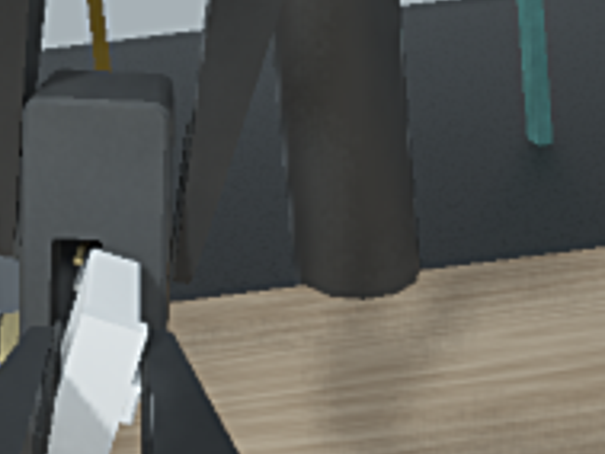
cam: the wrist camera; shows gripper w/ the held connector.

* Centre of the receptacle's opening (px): (76, 293)
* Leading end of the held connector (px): (100, 307)
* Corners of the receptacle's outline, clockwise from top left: (51, 237), (103, 240), (100, 348), (49, 345)

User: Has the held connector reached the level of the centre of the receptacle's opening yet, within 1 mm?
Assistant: No
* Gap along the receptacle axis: 3.1 mm
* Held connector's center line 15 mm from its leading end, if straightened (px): (82, 380)
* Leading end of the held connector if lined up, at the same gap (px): (72, 305)
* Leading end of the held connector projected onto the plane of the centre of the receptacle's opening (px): (103, 294)

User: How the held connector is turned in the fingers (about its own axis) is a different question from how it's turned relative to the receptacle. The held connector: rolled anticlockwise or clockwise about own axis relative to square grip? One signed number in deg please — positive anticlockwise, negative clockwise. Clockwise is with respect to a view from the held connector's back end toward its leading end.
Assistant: -15.8

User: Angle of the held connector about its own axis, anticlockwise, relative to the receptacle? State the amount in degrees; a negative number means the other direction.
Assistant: -15.8

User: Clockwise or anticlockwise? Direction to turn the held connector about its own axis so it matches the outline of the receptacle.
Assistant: Anticlockwise

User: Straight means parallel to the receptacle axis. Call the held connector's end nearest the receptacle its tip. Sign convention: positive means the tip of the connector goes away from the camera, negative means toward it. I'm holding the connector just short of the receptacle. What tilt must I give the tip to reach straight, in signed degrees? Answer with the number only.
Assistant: -2.1

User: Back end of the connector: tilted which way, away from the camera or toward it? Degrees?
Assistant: Toward the camera, 2.1°

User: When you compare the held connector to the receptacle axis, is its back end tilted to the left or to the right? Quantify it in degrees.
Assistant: Right, 3.7°

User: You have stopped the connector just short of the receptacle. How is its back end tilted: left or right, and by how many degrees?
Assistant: Right, 3.7°
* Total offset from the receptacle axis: 3.1 mm
